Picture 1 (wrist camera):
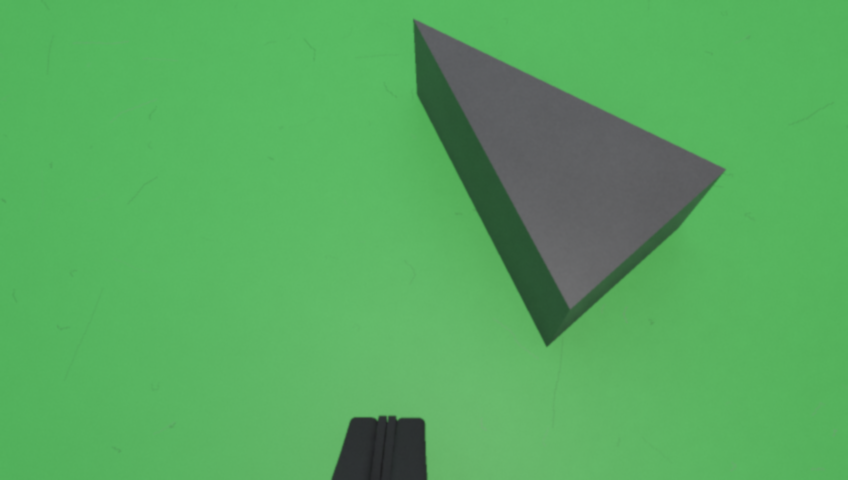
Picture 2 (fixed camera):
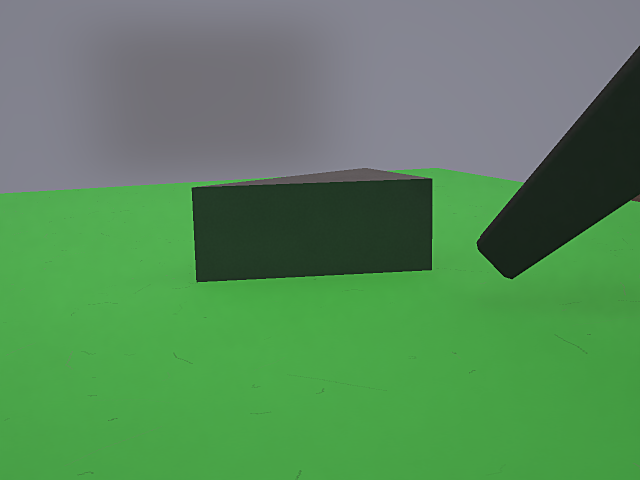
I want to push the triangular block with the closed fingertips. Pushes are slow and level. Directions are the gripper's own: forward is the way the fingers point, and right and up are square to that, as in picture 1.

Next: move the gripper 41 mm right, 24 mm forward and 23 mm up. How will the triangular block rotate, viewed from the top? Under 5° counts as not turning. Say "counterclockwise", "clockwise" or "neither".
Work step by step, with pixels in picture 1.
The push goes from [388, 441] to [581, 285].
In picture 1, it goes mostly right.
The center of mass is at [552, 189]. Projected to the push's height, it's at [550, 195].
The push's line passes below the center of mass.
Pushing right, below the center of mass, turns it counterclockwise.
Answer: counterclockwise
